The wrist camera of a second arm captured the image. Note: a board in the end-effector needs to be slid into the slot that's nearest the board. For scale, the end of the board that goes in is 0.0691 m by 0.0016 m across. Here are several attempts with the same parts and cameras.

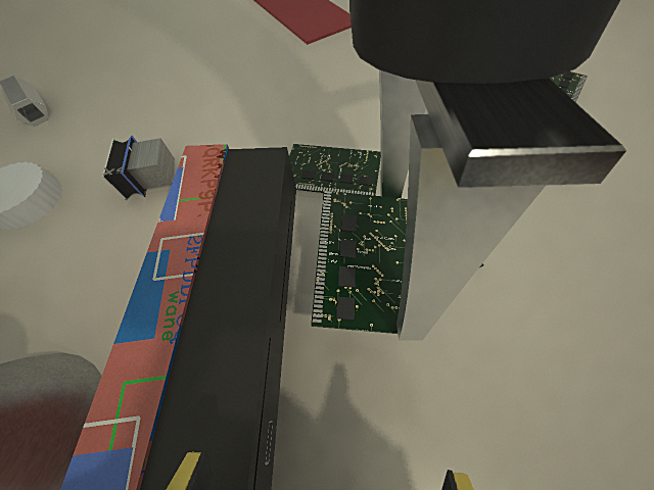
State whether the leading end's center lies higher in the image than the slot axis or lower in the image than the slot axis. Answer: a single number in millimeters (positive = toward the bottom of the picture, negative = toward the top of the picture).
-1.9
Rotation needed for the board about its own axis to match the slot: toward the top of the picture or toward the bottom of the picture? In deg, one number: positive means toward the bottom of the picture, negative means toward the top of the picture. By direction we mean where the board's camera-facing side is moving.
0
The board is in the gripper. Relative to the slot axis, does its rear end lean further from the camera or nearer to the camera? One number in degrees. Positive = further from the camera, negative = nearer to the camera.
6
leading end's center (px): [318, 249]

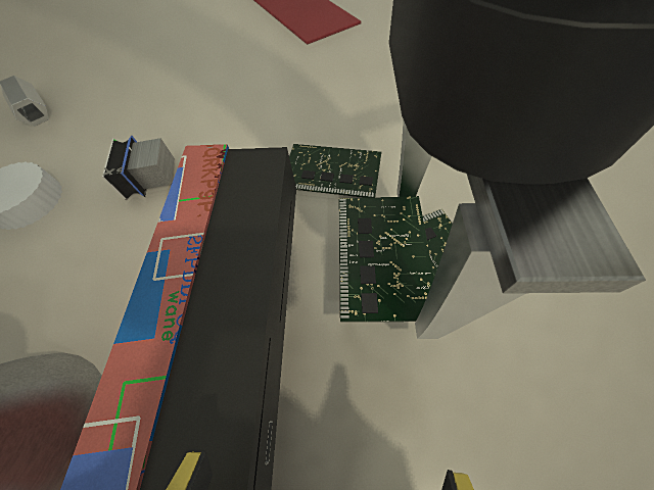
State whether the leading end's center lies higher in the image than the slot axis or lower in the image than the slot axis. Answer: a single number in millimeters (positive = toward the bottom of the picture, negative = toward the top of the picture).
0.0
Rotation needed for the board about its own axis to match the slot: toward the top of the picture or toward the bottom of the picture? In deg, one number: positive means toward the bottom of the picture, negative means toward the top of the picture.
0
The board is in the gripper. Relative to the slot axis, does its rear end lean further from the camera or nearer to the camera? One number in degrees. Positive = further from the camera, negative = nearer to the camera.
0
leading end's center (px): [339, 253]

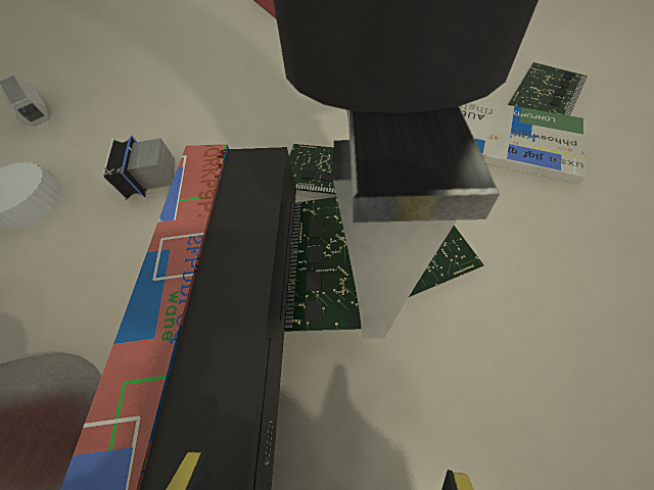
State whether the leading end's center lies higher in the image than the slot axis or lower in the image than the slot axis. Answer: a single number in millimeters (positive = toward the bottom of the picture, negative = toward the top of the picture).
3.2
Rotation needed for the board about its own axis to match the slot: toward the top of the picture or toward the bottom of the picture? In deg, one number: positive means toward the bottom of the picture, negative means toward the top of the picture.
-3
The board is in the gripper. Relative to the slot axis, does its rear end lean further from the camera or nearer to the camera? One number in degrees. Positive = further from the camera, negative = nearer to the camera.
-10
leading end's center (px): [290, 260]

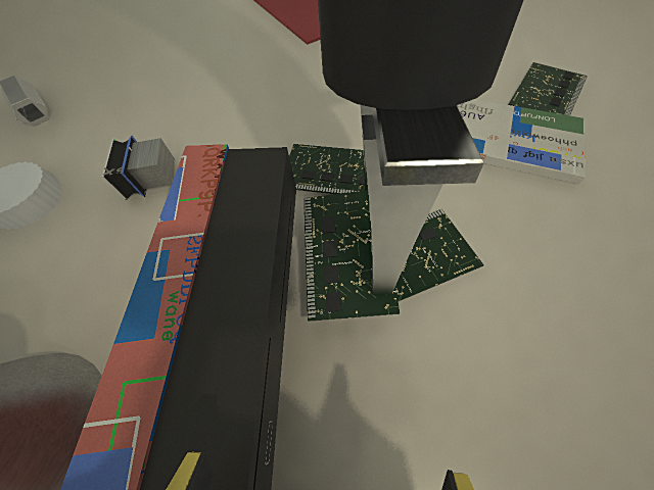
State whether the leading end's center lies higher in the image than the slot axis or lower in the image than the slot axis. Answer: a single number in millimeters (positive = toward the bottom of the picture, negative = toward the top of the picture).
0.5
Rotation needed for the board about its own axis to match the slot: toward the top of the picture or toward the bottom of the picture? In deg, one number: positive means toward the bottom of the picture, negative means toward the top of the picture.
-9
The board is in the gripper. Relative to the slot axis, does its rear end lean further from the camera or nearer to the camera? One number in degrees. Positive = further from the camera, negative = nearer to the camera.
-3
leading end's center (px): [305, 254]
